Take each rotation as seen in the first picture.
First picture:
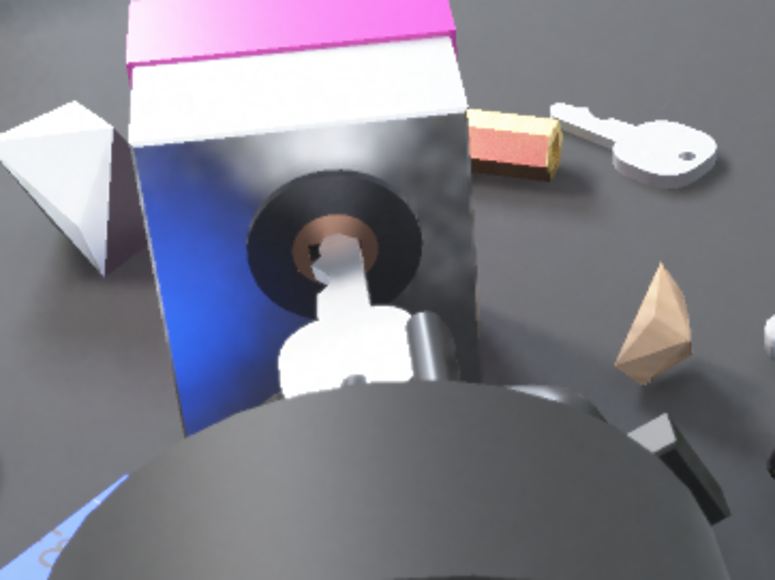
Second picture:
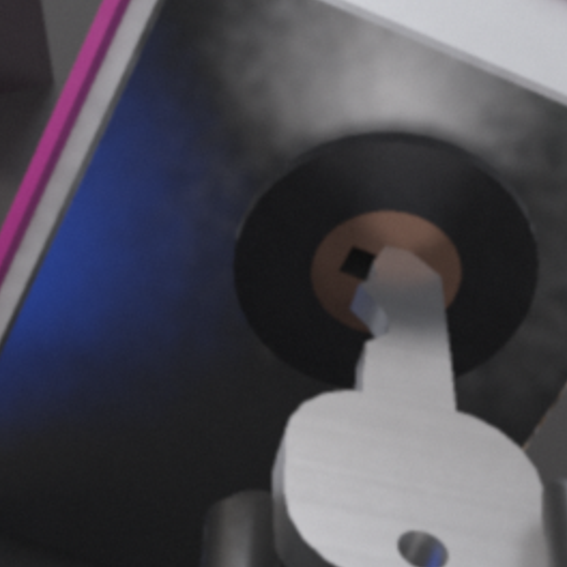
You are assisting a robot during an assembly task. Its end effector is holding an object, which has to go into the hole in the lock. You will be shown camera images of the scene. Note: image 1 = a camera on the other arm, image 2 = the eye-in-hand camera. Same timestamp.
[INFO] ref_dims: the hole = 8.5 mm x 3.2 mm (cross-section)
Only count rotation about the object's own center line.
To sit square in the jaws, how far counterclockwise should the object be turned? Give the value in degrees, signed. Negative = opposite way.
19.2
